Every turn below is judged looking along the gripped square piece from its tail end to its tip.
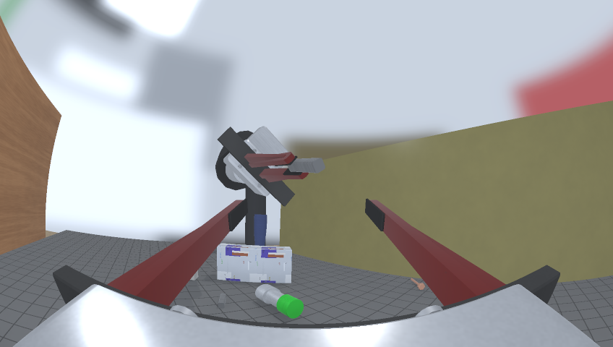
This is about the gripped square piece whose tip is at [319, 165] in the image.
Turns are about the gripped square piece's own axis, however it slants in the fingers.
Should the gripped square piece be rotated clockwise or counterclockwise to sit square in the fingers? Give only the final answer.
clockwise
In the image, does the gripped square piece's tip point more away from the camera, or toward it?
toward
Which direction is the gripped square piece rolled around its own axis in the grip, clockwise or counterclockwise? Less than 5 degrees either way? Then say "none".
counterclockwise
